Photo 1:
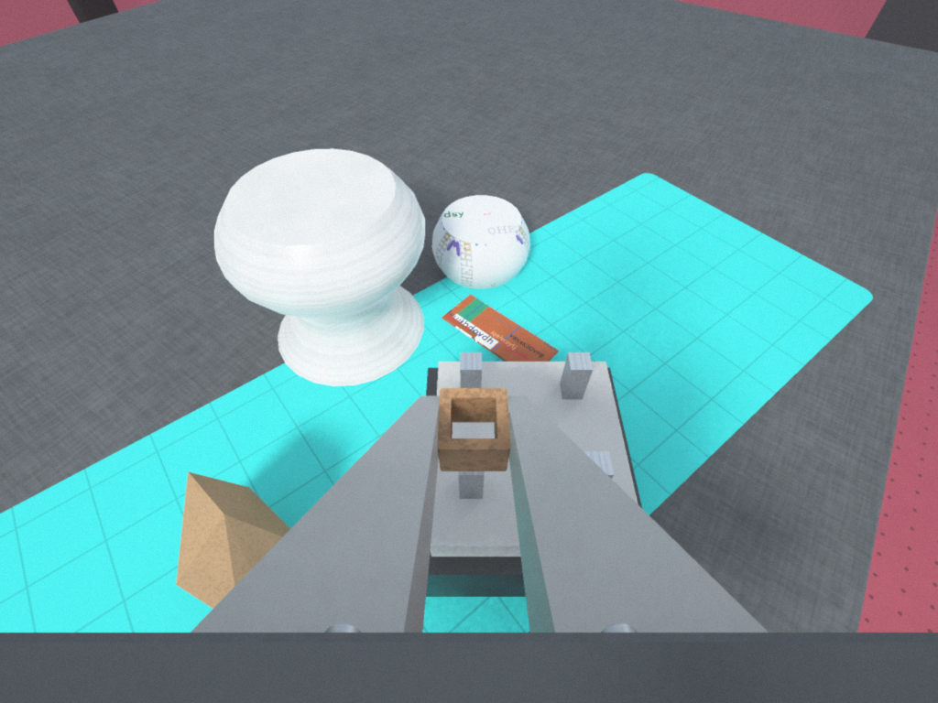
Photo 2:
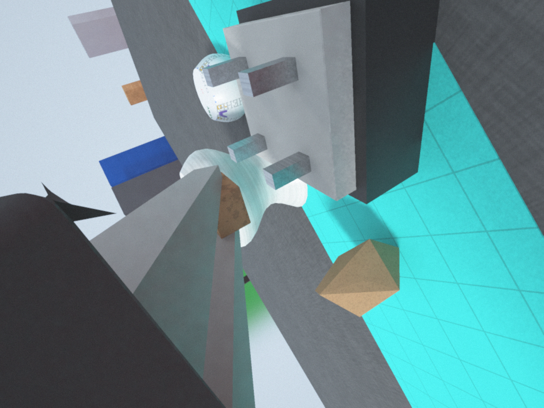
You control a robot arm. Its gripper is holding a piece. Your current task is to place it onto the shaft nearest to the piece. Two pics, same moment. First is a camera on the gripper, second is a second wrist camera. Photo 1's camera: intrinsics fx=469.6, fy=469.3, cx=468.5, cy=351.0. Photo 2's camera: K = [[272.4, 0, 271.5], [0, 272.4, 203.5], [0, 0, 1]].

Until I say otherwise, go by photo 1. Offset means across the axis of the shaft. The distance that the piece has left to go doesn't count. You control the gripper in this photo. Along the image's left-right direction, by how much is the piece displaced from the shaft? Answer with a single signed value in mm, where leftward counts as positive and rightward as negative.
-1 mm

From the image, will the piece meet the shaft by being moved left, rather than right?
Yes

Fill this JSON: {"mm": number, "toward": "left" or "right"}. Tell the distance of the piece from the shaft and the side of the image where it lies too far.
{"mm": 1, "toward": "right"}

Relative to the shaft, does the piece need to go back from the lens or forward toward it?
Back from the lens, 2 mm.

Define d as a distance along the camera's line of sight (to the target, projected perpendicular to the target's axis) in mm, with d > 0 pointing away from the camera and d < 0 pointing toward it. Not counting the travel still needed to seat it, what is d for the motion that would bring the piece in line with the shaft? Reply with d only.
2
